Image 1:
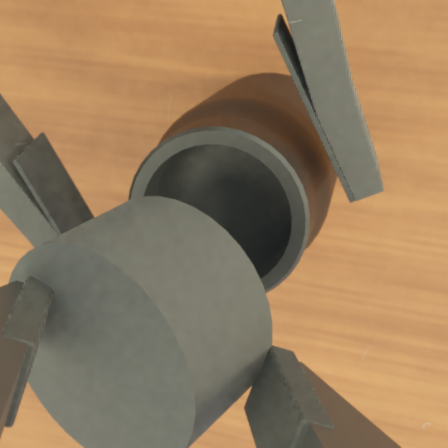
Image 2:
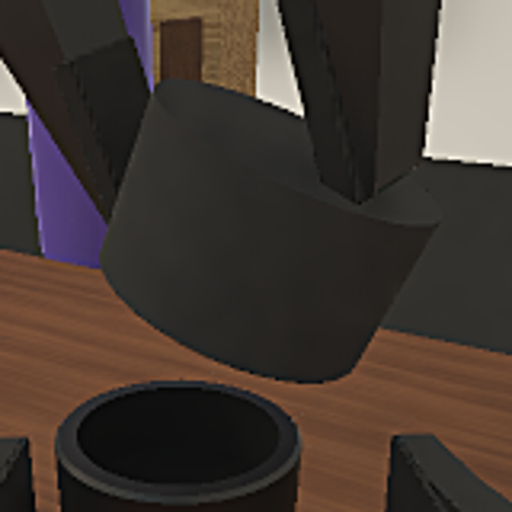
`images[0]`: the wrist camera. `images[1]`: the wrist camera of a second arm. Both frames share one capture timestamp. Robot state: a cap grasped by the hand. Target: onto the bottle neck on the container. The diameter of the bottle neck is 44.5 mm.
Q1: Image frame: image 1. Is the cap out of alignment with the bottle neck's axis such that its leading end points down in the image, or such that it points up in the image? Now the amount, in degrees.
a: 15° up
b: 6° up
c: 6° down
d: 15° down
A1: b
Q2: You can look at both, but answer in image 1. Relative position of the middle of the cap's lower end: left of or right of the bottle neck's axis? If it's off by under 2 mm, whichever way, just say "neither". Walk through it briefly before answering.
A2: Leading end at [175, 300], bottle neck at [214, 219]
Gap along the axis ≈ 20.5 mm
Pushed straight on, it lands at [197, 266]
Its miss has a component of 15.0 px left
Scale that way ≈ 4.06 px/mm
Offset = 15.0 / 4.06 = 3.7 mm
So: Left
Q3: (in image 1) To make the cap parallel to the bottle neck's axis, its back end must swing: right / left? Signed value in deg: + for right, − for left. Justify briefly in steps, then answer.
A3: Leading end at [175, 300]
20 mm back along its center line: [116, 342]
If it were straight, that would be at [147, 341]
The difference has a component of 33.8 px left
At about 4.85 px/mm, that's 33.8 / 4.85 = 7.0 mm
Its back end leans asin(7.0 / 20) = 20° that way, so its leading end points right
So: 20
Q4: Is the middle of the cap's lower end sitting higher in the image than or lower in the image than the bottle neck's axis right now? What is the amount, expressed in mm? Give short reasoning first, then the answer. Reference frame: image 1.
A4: Leading end at [175, 300], bottle neck at [214, 219]
Gap along the axis ≈ 20.5 mm
Pushed straight on, it lands at [197, 266]
Its miss has a component of 49.3 px down in the image
Scale that way ≈ 3.87 px/mm
Offset = 49.3 / 3.87 = 12.7 mm
So: Lower, 12.7 mm
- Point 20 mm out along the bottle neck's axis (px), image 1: [193, 247]
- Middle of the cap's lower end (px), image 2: [231, 302]
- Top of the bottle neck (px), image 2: [178, 431]
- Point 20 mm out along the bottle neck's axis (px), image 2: [178, 325]
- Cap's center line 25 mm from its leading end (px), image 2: [293, 163]
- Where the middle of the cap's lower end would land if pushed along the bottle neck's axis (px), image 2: [227, 407]
